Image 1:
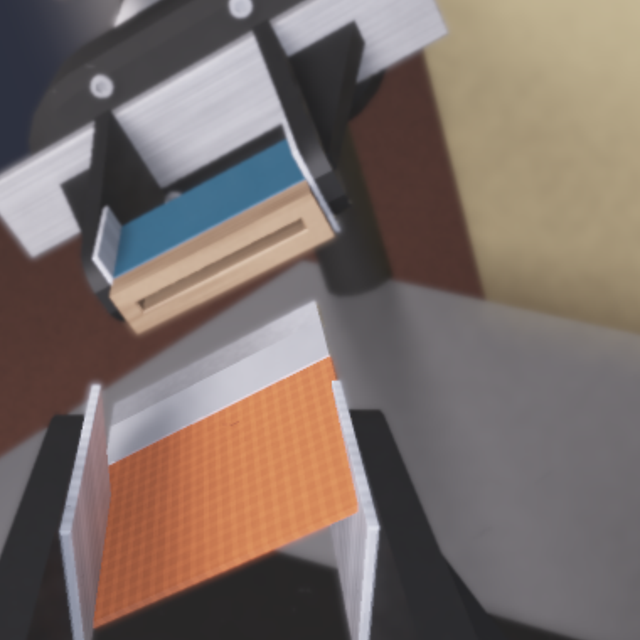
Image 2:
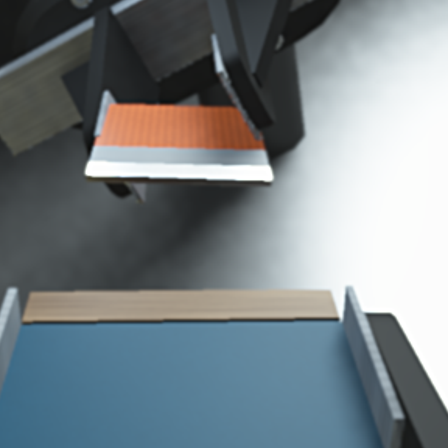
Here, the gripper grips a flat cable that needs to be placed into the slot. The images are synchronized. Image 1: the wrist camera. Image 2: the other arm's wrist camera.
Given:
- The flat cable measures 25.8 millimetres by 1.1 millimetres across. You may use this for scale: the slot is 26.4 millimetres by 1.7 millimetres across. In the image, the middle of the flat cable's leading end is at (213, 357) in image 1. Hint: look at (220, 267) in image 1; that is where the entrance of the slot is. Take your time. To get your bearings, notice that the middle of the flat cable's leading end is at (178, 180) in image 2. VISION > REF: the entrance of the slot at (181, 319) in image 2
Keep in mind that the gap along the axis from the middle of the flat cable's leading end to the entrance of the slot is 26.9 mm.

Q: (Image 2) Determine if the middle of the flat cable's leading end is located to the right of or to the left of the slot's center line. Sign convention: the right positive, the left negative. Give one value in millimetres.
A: 0
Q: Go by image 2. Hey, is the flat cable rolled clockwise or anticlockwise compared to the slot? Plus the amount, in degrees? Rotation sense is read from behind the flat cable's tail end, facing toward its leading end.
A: Anticlockwise, 2°
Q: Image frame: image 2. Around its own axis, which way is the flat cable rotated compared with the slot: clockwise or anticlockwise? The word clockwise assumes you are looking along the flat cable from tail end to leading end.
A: Anticlockwise
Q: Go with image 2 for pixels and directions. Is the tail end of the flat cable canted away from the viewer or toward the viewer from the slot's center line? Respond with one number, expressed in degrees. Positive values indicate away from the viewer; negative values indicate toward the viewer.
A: 0
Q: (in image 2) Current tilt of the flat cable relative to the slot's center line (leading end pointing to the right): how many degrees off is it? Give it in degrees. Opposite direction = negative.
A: -1
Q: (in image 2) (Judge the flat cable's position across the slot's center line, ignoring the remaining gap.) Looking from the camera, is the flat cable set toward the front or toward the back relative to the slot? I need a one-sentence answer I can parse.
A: It is set toward the front.
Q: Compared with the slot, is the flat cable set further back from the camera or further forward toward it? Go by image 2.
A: Further forward
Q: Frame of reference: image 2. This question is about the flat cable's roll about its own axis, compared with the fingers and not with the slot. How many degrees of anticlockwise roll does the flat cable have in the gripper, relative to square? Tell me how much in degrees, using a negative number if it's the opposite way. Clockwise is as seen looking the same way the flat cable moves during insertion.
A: 30
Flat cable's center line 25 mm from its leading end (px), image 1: (219, 532)
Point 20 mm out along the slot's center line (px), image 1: (226, 346)
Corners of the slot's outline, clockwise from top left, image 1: (137, 303), (301, 219), (307, 229), (143, 312)
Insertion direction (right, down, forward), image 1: [-0.02, -0.46, 0.89]
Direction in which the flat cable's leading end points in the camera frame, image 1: [-0.01, -0.46, 0.89]
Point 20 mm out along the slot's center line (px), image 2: (179, 228)
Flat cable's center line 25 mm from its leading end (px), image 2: (180, 116)
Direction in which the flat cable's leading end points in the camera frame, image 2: [-0.01, 0.42, -0.91]
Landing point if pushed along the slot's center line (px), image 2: (180, 291)
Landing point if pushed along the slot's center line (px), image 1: (207, 246)
